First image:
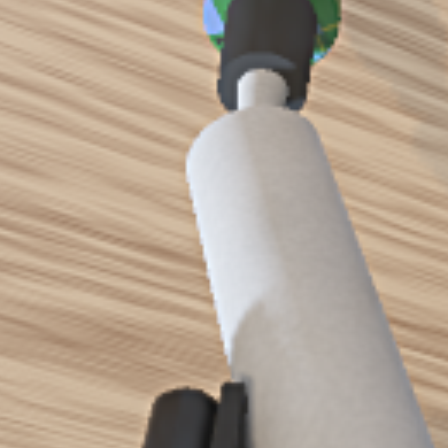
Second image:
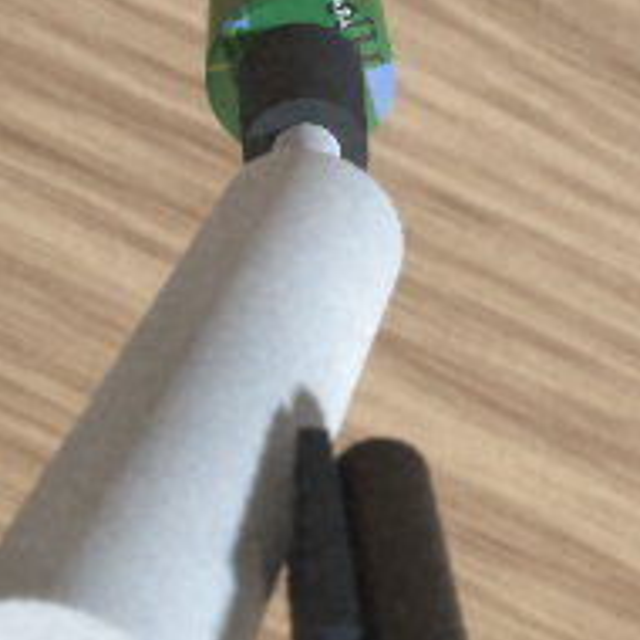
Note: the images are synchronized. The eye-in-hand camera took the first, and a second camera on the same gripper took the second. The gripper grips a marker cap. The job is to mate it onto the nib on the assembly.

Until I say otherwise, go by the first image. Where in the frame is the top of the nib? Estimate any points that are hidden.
(255, 143)
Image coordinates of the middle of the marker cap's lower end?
(254, 158)
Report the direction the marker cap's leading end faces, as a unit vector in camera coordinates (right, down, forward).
[-0.31, -0.57, 0.77]
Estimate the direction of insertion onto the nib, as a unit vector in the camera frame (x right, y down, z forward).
[-0.05, -0.56, 0.82]
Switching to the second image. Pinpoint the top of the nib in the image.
(310, 213)
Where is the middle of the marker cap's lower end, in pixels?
(308, 235)
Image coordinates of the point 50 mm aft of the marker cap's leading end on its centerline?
(105, 635)
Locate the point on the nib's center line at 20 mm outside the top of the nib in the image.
(320, 349)
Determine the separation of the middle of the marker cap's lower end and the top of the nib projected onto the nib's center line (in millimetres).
3.2 mm
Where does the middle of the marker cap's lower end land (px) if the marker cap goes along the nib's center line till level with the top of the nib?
(307, 216)
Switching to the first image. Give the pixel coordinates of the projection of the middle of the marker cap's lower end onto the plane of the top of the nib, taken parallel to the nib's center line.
(257, 141)
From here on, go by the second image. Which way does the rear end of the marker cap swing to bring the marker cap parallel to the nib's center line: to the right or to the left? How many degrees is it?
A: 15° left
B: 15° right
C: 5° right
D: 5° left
B
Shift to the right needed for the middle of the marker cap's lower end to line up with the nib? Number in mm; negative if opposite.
+0.3
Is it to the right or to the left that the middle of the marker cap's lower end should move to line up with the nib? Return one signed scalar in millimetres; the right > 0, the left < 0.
+0.3
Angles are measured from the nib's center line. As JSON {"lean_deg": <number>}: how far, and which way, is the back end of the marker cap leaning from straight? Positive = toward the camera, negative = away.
{"lean_deg": 4}
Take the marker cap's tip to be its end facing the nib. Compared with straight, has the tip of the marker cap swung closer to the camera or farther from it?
farther
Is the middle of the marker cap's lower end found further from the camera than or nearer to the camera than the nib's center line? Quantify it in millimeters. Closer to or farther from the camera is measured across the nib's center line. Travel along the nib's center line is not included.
Further, 0.2 mm
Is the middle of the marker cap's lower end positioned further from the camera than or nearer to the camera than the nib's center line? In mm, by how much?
Further, 0.2 mm
